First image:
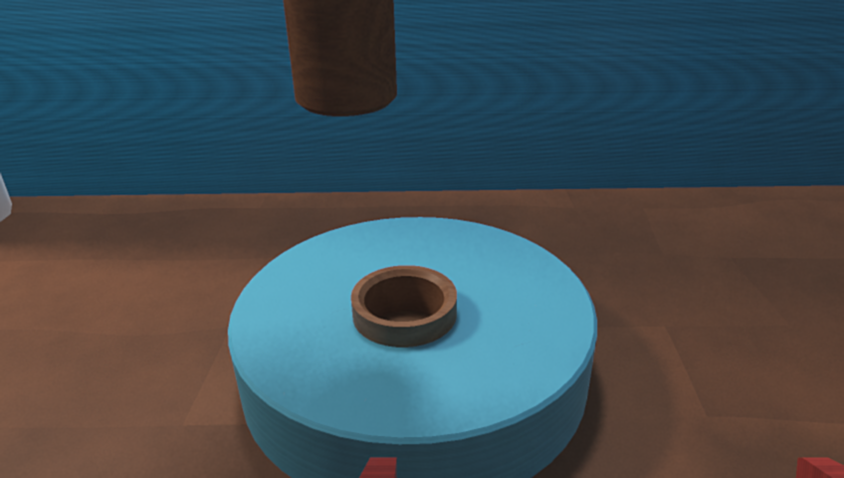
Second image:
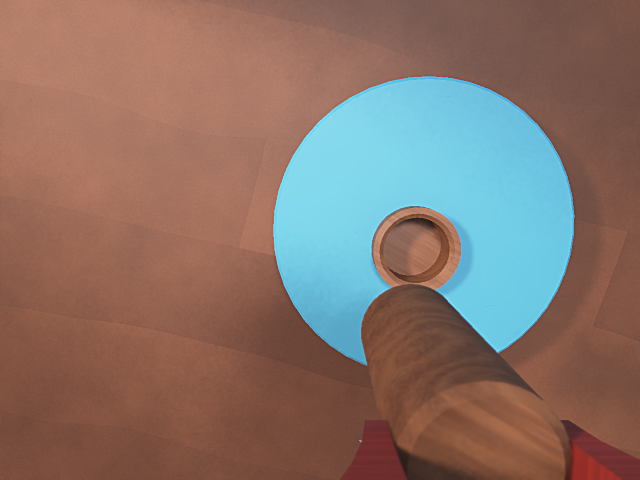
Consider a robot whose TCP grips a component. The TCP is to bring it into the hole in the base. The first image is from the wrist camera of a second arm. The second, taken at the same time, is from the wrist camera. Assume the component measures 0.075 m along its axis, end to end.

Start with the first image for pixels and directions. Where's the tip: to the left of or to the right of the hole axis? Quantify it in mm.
left, 15 mm
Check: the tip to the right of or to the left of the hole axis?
left
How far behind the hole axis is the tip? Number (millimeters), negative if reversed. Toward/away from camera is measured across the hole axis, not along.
-14
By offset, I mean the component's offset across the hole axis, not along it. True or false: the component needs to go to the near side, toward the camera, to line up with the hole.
False
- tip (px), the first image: (347, 101)
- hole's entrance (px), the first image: (404, 293)
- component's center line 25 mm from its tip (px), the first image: (340, 12)
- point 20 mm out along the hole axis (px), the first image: (402, 248)
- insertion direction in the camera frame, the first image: [0.02, 0.86, 0.51]
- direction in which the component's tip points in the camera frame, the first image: [0.02, 0.86, 0.51]
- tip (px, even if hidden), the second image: (408, 329)
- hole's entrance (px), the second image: (417, 251)
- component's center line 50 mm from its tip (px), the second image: (448, 403)
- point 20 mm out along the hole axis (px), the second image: (426, 258)
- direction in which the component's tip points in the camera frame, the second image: [0.00, -0.15, 0.99]
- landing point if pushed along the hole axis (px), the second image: (379, 276)
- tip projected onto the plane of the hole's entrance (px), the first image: (364, 318)
